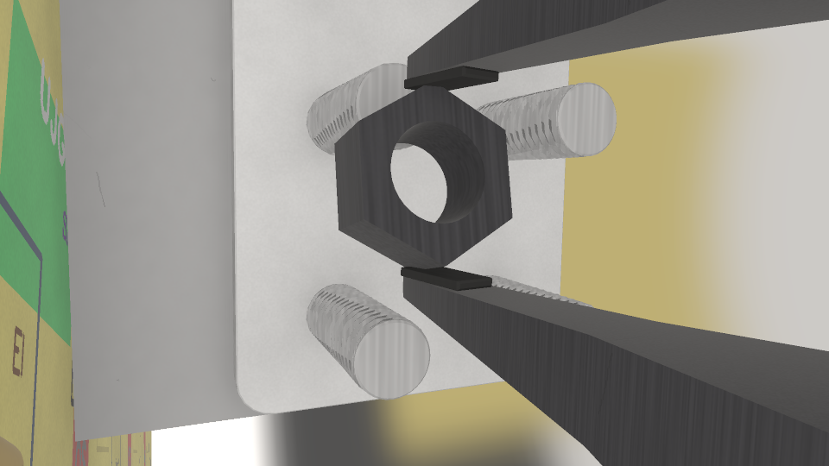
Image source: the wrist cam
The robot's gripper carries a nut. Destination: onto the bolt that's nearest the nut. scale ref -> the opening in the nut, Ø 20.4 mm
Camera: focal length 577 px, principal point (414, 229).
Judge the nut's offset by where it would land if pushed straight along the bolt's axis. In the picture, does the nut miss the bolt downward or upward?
It misses downward in the picture.

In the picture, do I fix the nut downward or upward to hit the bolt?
Fix it upward in the picture.

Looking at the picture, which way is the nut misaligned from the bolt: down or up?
Down

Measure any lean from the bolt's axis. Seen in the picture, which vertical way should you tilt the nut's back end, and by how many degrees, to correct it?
Down, 12°

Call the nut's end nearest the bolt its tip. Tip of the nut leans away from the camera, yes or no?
No
